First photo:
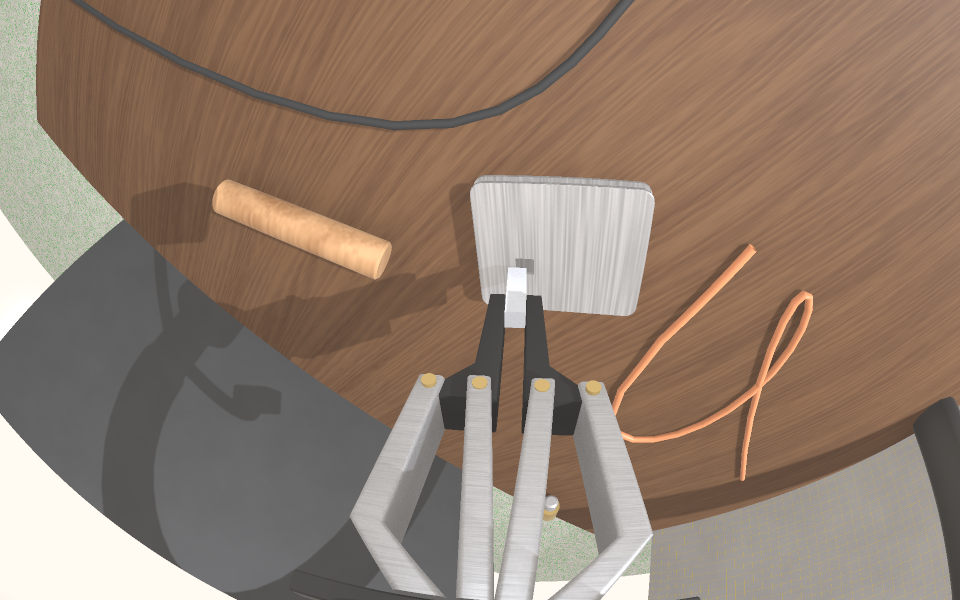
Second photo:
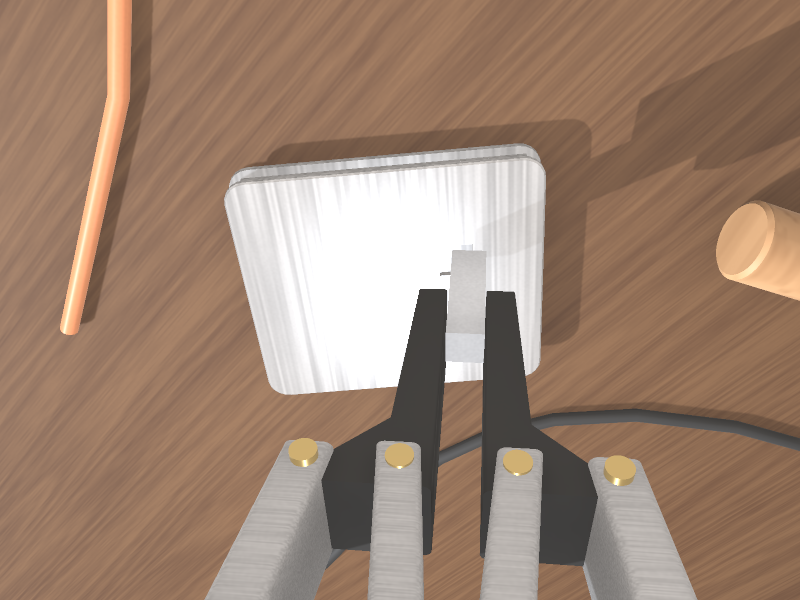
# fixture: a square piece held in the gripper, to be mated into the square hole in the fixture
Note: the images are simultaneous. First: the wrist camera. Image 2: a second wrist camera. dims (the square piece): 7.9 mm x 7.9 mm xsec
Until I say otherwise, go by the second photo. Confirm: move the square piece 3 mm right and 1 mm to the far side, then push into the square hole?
No. That move goes the wrong way. Tilt the square piece's back end 7° right, pivoting on its leading end. Twist it 3° counterclockwise, as seen from its back end. Move the square piece 3 mm left and 1 mm to the far side. Then push it straight in.
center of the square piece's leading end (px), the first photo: (517, 275)
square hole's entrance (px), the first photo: (524, 266)
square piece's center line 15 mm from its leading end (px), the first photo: (516, 296)
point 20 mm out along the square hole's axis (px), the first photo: (518, 295)
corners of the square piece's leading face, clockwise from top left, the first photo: (508, 267), (526, 267), (525, 282), (508, 282)
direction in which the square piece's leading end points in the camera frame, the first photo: [0.10, -0.62, 0.78]
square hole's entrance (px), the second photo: (455, 260)
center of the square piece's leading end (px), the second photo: (468, 264)
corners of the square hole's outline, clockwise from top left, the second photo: (437, 247), (472, 244), (473, 273), (439, 275)
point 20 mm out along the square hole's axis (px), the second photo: (463, 308)
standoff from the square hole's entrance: 5 mm
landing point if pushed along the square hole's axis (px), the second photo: (467, 253)
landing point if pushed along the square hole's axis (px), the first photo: (518, 269)
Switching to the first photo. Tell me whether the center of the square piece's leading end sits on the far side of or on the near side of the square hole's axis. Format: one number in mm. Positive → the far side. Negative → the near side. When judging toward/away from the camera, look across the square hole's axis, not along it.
+2
